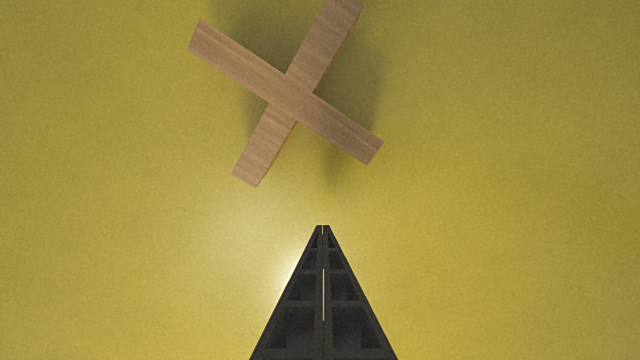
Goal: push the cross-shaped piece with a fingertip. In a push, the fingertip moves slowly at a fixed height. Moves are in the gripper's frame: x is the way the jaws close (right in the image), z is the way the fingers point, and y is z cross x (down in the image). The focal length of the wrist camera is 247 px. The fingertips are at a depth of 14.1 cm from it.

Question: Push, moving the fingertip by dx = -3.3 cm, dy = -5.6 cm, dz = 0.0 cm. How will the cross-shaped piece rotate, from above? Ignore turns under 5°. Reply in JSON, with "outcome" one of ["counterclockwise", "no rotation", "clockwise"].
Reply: {"outcome": "clockwise"}
